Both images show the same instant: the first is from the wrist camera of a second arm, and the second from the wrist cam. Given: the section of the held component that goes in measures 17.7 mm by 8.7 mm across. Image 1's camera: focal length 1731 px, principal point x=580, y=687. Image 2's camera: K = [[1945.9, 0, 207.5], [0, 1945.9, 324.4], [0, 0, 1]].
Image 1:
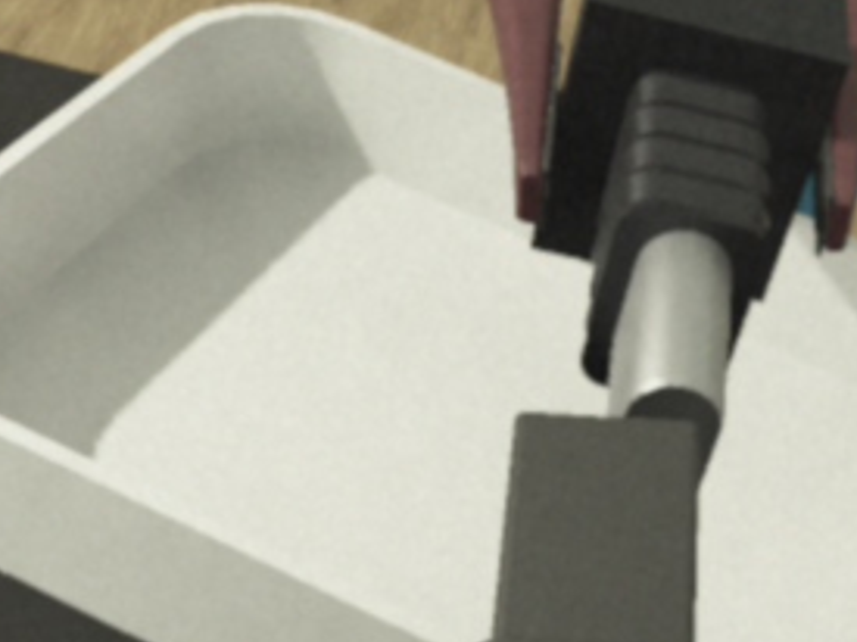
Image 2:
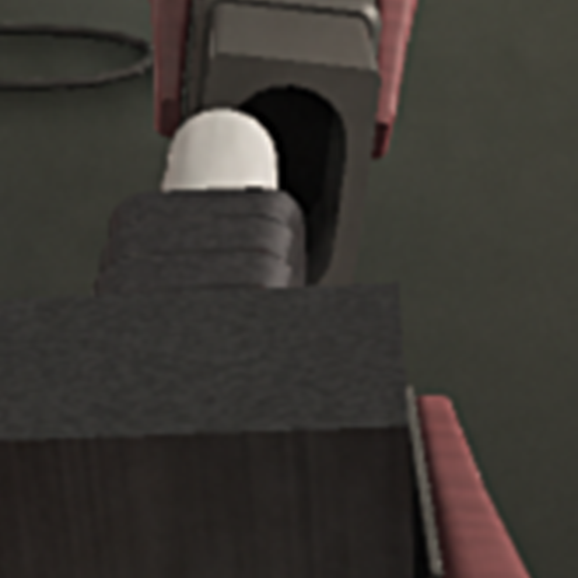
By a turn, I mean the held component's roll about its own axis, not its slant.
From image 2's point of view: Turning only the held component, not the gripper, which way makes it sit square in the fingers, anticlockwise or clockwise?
Clockwise
